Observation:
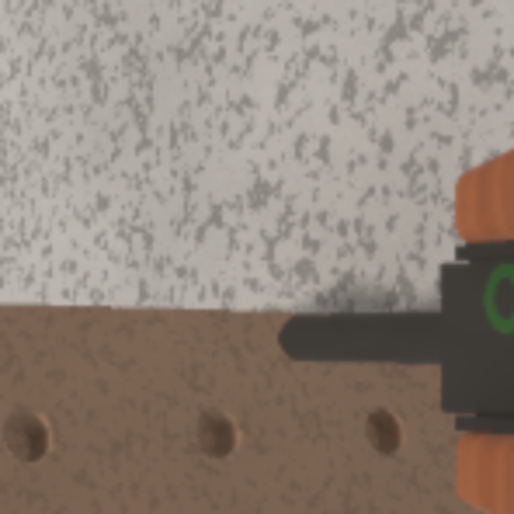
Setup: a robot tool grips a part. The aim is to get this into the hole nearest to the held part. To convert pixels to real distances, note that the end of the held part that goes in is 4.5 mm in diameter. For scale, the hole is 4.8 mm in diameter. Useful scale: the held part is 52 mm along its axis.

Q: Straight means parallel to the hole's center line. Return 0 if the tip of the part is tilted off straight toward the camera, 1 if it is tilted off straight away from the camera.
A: 1

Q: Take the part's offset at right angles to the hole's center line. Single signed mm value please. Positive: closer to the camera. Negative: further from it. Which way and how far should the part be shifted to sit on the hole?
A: 1.8

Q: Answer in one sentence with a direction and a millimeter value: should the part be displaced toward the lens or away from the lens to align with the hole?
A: It should be displaced 1.8 mm toward the lens.

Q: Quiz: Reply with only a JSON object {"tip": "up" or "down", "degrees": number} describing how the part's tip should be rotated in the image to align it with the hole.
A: {"tip": "down", "degrees": 11}

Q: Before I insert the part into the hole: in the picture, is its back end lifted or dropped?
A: Dropped

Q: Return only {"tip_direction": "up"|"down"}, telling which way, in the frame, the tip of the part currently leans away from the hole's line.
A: {"tip_direction": "up"}

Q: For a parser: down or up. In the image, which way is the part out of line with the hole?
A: up
